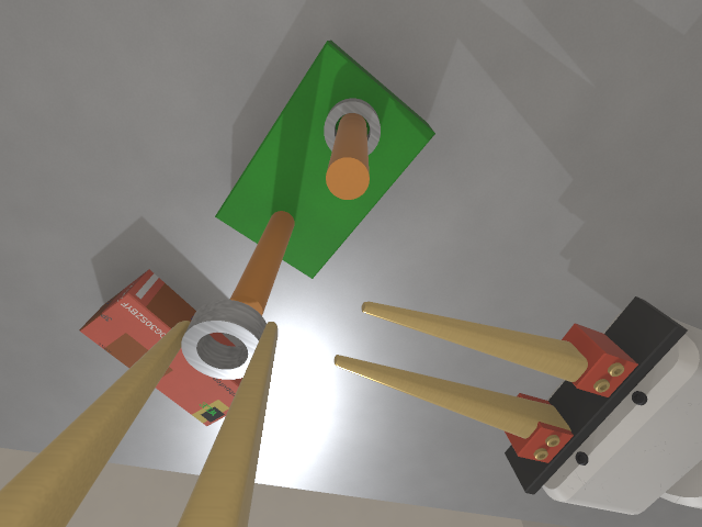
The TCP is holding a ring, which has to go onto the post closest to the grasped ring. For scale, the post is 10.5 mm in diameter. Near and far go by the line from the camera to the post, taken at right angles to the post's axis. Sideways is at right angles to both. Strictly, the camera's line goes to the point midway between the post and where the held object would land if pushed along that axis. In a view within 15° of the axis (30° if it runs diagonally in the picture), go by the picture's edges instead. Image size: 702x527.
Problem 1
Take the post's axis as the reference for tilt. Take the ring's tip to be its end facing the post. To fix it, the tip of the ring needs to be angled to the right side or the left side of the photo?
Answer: It needs to be angled to the right side.

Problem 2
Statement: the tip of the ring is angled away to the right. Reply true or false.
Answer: false

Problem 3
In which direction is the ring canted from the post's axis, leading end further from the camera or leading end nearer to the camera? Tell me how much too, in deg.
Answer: 1° nearer
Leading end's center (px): (230, 328)
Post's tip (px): (244, 310)
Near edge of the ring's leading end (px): (242, 301)
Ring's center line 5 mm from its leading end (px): (226, 341)
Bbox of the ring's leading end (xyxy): [192, 298, 268, 356]
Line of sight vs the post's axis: 39°
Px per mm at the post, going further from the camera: 2.7
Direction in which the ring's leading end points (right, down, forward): [-0.01, -0.53, 0.85]
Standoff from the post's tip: 8 mm
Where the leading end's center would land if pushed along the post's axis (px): (239, 310)
